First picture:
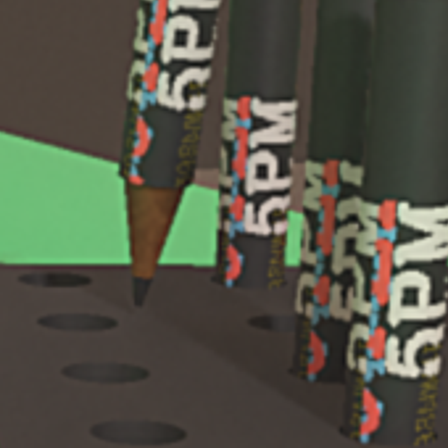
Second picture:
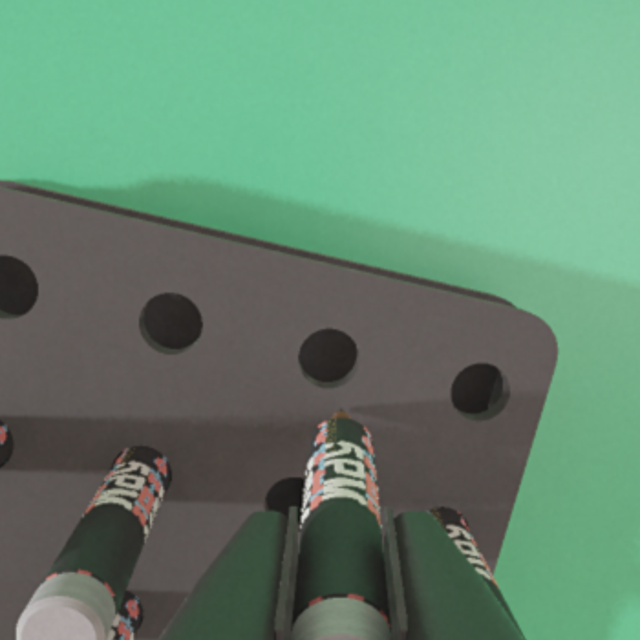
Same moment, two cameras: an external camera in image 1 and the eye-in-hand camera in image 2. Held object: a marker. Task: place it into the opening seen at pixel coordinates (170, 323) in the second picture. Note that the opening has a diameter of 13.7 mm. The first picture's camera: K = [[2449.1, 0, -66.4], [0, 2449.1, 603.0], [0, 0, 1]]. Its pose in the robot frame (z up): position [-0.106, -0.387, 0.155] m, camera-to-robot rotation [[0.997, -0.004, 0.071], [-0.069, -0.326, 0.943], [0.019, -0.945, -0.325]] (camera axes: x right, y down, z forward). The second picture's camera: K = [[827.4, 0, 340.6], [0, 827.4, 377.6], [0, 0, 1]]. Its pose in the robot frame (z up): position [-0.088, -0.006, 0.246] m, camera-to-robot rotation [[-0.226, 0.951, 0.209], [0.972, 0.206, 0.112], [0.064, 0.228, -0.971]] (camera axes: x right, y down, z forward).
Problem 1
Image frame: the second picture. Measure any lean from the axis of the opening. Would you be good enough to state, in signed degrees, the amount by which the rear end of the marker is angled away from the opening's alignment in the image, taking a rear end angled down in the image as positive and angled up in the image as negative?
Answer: +4°

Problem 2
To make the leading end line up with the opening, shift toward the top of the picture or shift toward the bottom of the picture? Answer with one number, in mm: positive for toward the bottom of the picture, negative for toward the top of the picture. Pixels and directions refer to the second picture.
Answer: -20

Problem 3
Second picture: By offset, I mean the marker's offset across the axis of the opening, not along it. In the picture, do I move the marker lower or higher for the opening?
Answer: Move it higher in the picture.

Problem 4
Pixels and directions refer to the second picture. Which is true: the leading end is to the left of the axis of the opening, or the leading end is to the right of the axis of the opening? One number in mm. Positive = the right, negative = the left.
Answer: 37

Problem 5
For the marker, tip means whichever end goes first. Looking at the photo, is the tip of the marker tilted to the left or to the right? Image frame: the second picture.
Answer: To the right.
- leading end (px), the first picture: x=138, y=306
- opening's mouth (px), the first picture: x=105, y=372
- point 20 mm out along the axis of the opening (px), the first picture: x=111, y=242
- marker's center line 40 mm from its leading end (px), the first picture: x=170, y=67
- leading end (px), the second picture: x=341, y=411
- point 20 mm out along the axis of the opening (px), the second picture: x=156, y=341
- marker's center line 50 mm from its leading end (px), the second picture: x=341, y=511
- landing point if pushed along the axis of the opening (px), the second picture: x=340, y=409
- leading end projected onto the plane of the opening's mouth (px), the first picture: x=137, y=315

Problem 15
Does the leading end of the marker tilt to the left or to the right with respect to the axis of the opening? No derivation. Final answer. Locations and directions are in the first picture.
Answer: left

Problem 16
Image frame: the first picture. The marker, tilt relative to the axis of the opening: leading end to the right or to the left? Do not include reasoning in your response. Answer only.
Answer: left

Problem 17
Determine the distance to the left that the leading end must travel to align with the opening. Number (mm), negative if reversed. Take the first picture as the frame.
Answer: 5

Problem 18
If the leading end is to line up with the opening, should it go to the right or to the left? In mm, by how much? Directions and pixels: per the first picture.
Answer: left, 5 mm
